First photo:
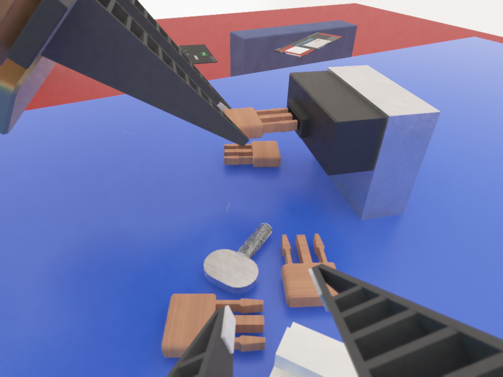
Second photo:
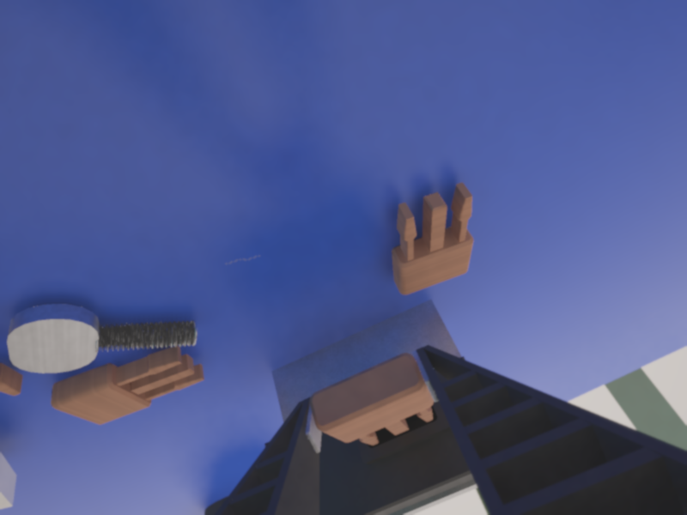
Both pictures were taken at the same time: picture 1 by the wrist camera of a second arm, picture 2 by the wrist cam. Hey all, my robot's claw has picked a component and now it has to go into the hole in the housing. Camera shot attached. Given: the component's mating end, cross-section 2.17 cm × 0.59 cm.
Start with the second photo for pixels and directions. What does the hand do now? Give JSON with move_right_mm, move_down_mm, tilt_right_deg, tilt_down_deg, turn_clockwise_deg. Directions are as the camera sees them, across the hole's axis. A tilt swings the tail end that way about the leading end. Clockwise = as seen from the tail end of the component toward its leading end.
{"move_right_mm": 0.0, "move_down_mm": 0.0, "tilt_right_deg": 0, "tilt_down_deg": 1, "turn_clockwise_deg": 0}
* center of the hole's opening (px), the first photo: (293, 118)
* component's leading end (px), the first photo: (291, 118)
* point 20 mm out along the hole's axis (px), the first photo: (261, 121)
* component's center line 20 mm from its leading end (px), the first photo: (259, 121)
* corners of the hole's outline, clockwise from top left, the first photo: (288, 105), (300, 121), (299, 131), (287, 115)
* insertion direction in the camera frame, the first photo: [0.97, -0.12, 0.20]
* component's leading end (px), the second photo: (398, 422)
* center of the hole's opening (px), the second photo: (399, 423)
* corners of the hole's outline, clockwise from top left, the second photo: (361, 427), (429, 398), (438, 419), (369, 449)
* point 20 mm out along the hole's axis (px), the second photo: (385, 410)
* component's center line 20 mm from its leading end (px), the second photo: (383, 409)
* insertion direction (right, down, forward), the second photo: [0.29, 0.49, 0.82]
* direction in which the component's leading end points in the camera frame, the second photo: [0.30, 0.50, 0.81]
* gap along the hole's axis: 1.2 mm
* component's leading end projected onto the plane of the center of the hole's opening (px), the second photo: (399, 423)
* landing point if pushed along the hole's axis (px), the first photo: (293, 118)
